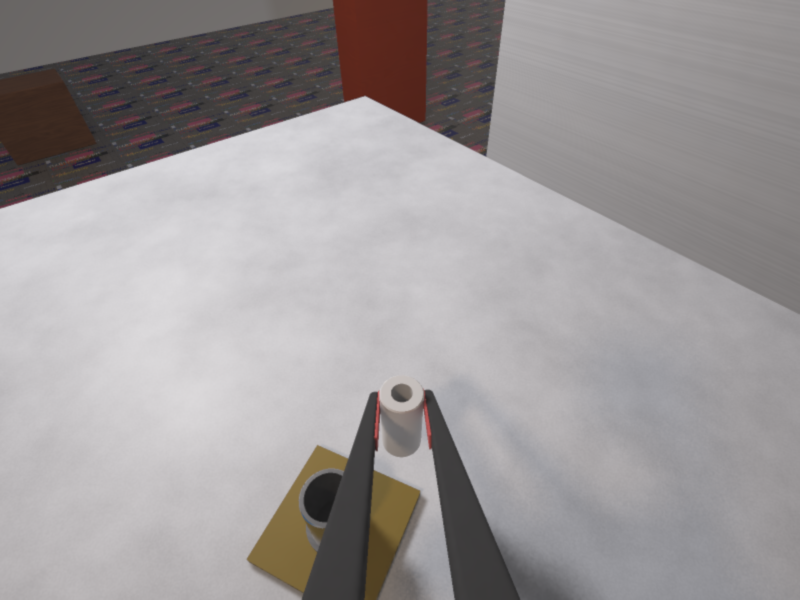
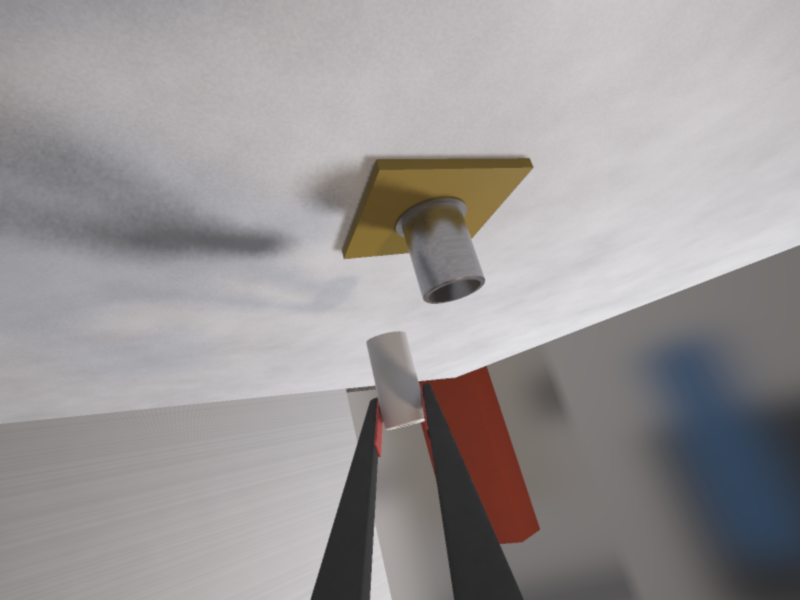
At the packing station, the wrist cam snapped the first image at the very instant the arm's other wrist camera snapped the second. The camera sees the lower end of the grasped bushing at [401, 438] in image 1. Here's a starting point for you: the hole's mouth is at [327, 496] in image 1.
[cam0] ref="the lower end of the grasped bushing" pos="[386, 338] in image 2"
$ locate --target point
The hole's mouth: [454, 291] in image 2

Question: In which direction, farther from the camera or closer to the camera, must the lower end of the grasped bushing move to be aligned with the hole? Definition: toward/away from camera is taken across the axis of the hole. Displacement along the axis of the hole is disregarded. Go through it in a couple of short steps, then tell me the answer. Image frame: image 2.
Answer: Image 2: tip at [386, 338], hole at [454, 291]
Image 1: tip at [401, 438], hole at [327, 496]
Let g be the gap along the axis, d the offset away from image 2's camera, and s the offset to the right in image 2
s ≈ -26.8 mm
In image 2 it looks 8.7 mm out along the axis: 0.95 g + 0.3 d + 0.03 s = 8.7
In image 1 it looks 7.6 mm out along the axis: 0.39 g + 0.83 d + 0.39 s = 7.6
Solving: g = 3.7 mm, d = 20.0 mm
Final answer: Closer
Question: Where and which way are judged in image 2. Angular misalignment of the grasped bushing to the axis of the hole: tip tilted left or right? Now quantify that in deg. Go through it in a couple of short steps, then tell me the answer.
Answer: Tip at [386, 338]
30 mm back along its center line: [405, 421]
If it were straight, that would be at [407, 420]
The difference has a component of 2.1 px left
At about 2.91 px/mm, that's 2.1 / 2.91 = 0.7 mm
Its rear end leans asin(0.7 / 30) = 1° that way, so its tip points right
Final answer: Right, 1°
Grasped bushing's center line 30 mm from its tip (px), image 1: [401, 395]
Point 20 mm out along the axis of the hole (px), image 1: [319, 472]
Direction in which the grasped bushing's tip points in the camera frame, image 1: [0.00, 0.71, 0.70]
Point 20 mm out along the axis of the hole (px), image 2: [473, 350]
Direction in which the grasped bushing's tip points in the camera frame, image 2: [-0.23, -0.92, 0.31]
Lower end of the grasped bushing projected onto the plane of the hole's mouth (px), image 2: [383, 328]
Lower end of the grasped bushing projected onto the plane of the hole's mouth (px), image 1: [401, 443]
